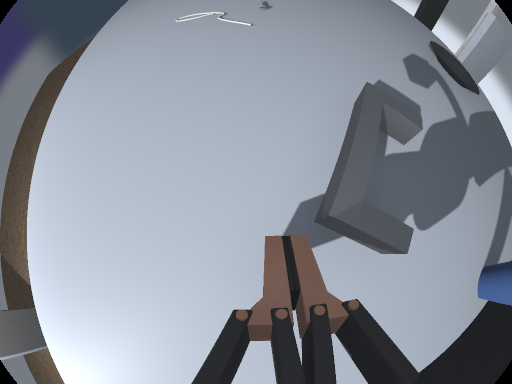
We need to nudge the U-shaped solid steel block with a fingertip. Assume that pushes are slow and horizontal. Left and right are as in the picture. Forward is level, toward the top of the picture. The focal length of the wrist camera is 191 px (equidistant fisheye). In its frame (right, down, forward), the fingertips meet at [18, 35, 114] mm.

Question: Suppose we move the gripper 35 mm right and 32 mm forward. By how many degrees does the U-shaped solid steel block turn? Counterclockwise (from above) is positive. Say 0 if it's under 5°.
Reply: 0

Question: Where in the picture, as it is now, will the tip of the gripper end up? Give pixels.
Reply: [334, 197]

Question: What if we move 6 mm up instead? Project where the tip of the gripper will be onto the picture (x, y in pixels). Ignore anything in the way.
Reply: [286, 248]
